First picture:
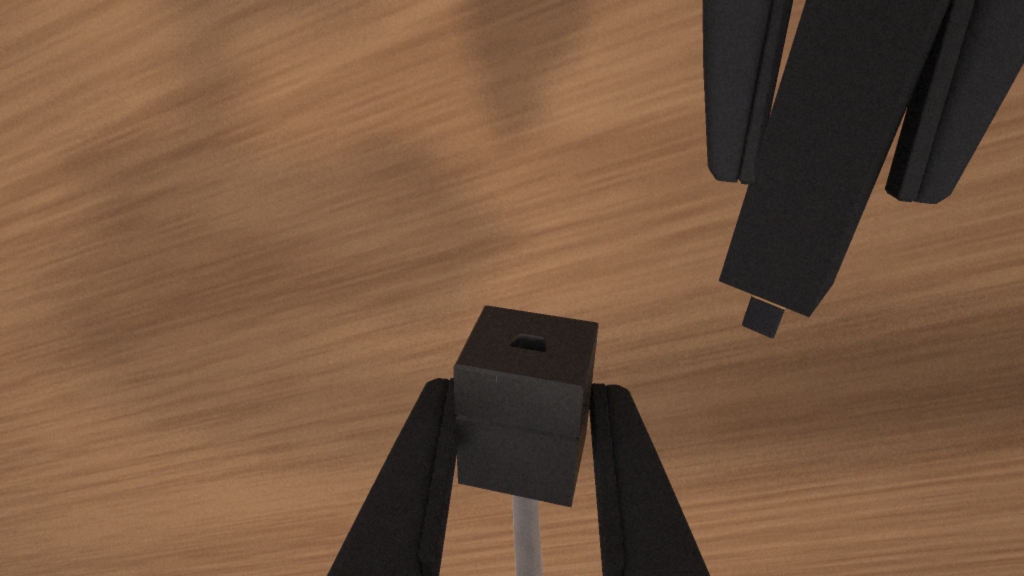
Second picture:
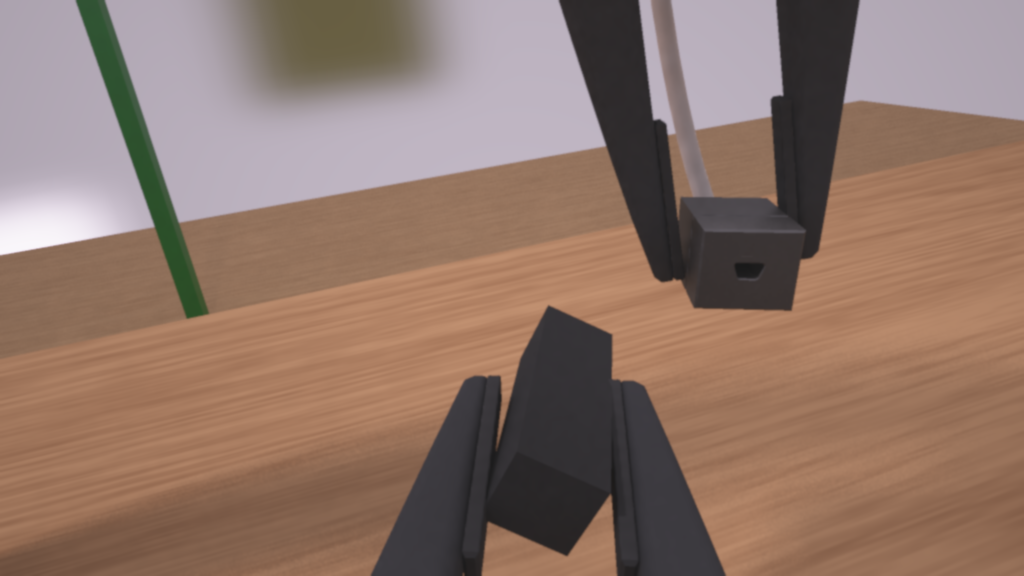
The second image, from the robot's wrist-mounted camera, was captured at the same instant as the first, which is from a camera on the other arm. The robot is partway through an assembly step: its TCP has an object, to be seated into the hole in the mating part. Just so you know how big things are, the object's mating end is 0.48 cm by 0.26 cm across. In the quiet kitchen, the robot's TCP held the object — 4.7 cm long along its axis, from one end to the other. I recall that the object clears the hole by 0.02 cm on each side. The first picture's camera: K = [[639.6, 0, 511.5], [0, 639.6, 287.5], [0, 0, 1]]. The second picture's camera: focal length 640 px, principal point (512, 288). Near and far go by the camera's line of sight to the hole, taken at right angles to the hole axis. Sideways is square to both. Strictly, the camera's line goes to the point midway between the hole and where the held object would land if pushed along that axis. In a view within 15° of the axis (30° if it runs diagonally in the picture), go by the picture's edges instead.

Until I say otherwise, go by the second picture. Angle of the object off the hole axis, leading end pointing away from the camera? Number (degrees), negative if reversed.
-1

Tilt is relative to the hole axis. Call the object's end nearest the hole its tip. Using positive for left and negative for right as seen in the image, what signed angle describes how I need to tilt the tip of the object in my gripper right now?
5°

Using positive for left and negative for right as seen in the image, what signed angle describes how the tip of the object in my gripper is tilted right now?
-5°

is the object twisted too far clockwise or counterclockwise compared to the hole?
clockwise

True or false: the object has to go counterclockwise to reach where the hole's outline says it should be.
True.

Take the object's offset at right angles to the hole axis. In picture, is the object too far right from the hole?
No

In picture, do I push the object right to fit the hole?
Yes

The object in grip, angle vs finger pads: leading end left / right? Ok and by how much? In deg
Right, 4°
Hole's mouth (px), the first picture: (529, 342)
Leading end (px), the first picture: (759, 328)
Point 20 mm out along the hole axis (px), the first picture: (535, 212)
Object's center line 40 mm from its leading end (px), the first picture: (866, 38)
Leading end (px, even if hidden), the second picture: (568, 325)
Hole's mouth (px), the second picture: (748, 271)
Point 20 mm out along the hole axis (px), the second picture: (785, 318)
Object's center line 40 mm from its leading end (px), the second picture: (548, 469)
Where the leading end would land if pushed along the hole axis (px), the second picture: (568, 324)
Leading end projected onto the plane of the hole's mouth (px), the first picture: (759, 330)

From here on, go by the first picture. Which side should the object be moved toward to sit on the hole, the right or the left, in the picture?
left

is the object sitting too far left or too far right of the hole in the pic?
too far right
